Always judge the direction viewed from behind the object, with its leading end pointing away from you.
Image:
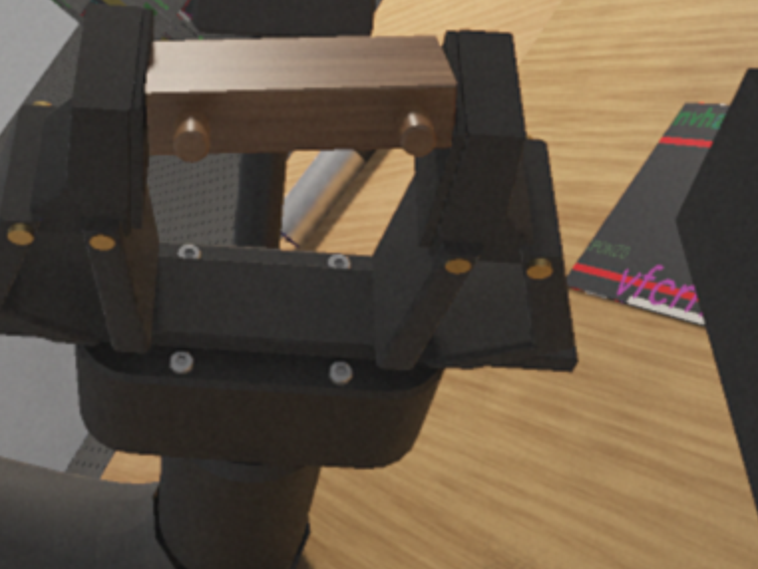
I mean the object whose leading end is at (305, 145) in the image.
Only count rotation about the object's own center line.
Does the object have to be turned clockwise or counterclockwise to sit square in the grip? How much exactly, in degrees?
counterclockwise, 5 degrees
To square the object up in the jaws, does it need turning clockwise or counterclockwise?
counterclockwise
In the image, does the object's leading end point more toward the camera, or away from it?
toward
